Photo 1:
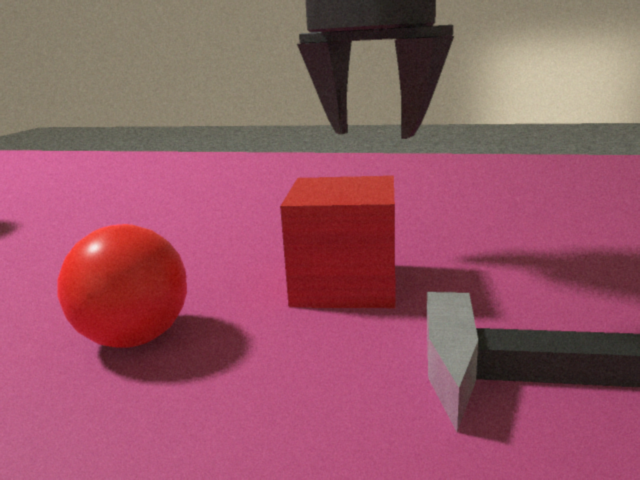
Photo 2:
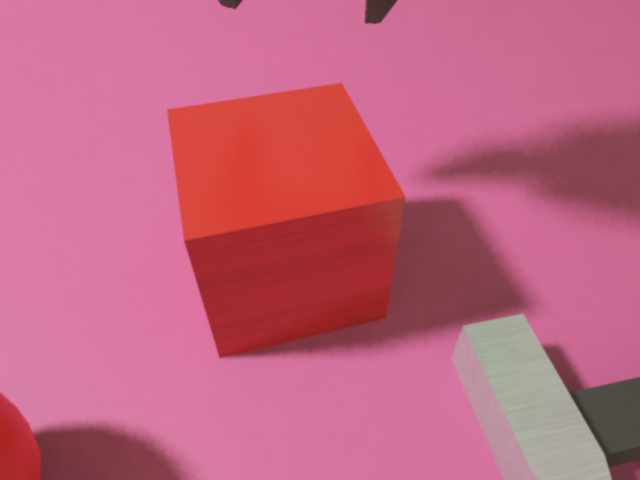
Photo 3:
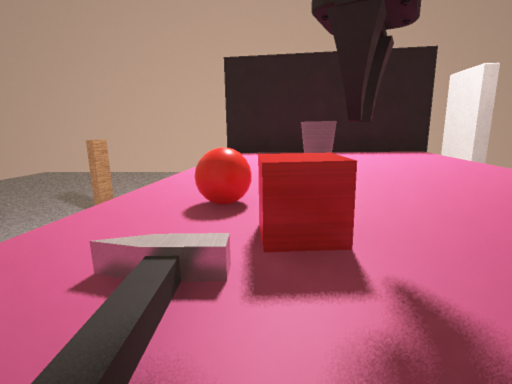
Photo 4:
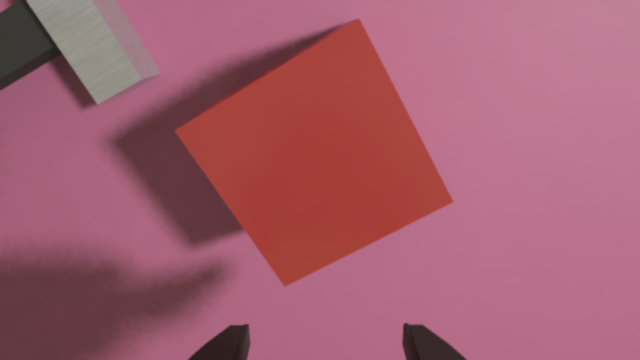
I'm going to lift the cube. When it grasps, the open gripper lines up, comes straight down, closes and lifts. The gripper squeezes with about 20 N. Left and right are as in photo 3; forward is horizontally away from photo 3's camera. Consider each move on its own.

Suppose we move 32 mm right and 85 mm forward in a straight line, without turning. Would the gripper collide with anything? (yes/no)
no

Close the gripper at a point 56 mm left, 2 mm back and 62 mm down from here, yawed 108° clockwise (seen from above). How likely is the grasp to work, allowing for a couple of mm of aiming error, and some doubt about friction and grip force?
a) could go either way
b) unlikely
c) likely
b

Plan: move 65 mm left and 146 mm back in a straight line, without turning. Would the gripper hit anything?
No.

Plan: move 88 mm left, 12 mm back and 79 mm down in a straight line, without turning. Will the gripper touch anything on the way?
Yes.

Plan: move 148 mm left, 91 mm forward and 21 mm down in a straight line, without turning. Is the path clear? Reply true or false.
true
